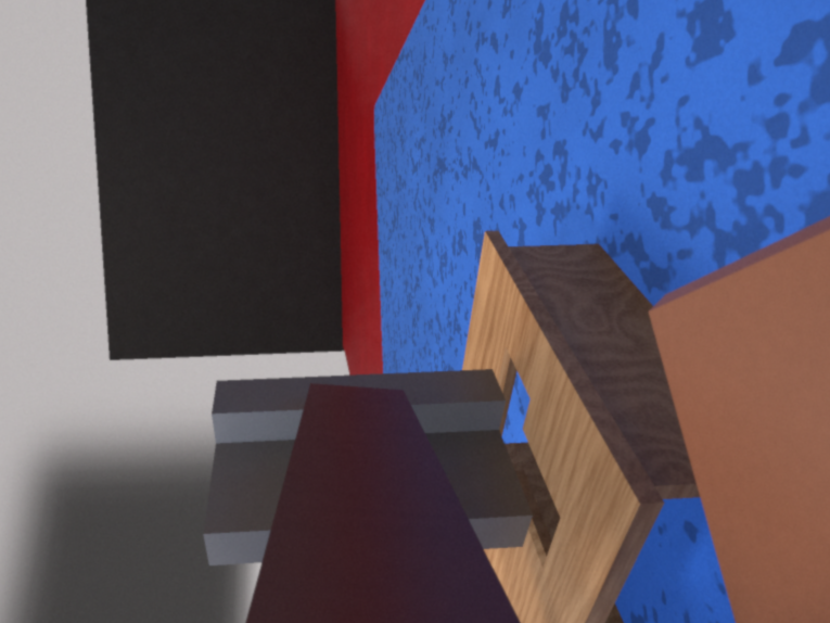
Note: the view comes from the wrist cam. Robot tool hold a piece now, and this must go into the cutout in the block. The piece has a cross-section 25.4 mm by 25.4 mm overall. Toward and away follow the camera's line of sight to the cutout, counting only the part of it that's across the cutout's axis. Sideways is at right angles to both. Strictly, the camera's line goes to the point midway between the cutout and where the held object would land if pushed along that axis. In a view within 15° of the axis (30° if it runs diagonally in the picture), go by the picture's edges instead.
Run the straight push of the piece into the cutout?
Yes. It's lined up and straight, so push it straight in.
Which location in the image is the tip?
(503, 466)
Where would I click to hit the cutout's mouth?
(519, 462)
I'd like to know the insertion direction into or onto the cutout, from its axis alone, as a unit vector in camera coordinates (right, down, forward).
[1.00, -0.03, 0.05]
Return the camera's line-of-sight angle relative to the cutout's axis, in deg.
71°
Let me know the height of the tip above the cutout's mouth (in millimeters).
3 mm
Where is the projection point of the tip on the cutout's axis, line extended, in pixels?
(502, 463)
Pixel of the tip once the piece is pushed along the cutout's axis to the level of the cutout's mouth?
(520, 465)
